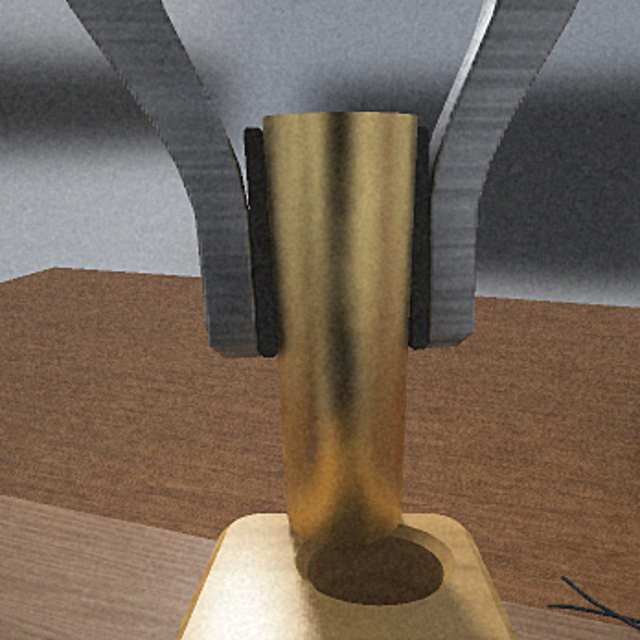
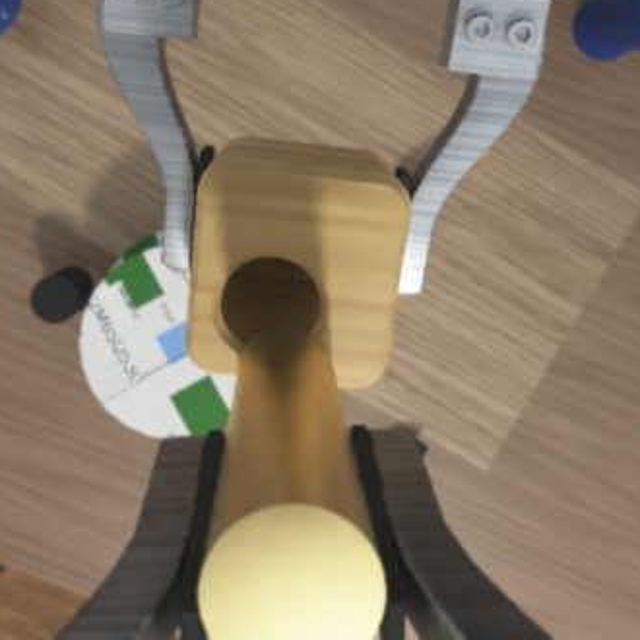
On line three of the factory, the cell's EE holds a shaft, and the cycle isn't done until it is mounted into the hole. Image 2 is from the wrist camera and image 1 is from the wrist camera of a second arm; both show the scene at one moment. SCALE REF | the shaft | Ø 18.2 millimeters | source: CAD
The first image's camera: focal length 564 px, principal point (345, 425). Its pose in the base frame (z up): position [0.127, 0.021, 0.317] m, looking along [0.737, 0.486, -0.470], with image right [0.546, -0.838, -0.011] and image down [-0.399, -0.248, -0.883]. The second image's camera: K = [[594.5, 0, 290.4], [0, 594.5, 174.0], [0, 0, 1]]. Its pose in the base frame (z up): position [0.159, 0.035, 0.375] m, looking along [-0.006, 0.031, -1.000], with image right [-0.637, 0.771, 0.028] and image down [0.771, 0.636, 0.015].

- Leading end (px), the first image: (344, 511)
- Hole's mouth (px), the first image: (375, 557)
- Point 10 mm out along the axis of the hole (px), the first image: (376, 492)
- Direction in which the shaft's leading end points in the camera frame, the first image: [0.01, 0.90, 0.43]
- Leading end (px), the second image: (285, 371)
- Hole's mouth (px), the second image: (270, 308)
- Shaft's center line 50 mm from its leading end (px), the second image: (291, 555)
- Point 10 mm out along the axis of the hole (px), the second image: (267, 332)
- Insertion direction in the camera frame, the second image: [0.00, -0.20, 0.98]
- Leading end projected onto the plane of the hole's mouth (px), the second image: (285, 368)
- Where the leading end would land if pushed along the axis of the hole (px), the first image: (344, 519)
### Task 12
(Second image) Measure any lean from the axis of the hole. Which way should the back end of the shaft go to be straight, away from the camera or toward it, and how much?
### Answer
Away from the camera, 8 degrees.
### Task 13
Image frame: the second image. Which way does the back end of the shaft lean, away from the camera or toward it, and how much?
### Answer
Toward the camera, 8 degrees.
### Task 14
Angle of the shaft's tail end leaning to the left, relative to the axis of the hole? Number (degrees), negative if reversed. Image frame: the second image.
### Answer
-1
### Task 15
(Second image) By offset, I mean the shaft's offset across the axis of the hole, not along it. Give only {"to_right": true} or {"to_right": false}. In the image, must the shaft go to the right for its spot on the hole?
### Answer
{"to_right": false}
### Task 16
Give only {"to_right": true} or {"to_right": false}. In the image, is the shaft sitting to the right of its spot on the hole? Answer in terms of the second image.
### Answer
{"to_right": true}
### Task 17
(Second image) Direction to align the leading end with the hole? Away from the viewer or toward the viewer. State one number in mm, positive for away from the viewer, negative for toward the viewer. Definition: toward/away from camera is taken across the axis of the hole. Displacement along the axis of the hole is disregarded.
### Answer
-12.2
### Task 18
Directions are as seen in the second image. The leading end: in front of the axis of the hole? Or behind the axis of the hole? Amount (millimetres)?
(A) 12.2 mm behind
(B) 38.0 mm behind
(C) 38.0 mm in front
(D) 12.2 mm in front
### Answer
A
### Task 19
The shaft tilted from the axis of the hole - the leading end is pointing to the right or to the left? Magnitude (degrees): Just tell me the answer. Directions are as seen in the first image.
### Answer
0 degrees
